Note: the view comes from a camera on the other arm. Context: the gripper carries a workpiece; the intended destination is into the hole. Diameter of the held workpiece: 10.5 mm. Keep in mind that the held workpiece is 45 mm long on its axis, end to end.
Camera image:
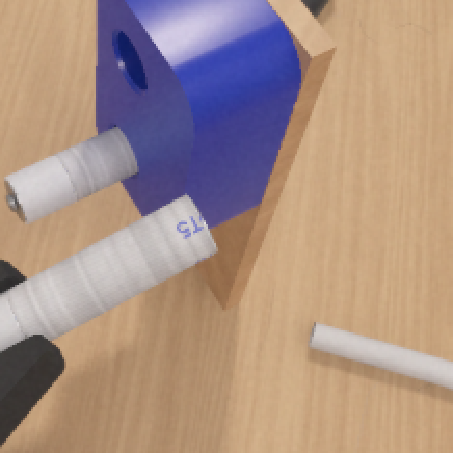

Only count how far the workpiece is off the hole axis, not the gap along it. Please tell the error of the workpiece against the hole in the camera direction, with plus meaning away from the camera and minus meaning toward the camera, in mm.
-16 mm
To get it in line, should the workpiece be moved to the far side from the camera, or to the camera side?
To the far side from the camera, 16 mm.
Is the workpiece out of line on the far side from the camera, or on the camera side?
On the camera side, 16 mm.
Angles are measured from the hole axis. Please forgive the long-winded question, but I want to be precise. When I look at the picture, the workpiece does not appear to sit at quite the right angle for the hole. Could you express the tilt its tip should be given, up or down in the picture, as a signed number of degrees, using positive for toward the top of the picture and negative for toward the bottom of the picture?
-3°
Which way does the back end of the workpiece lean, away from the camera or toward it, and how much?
Away from the camera, 16 degrees.
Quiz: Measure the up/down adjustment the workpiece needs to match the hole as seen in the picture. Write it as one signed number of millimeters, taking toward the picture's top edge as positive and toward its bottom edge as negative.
+30 mm
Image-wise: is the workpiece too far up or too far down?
Too far down
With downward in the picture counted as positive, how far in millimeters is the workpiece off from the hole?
+30 mm
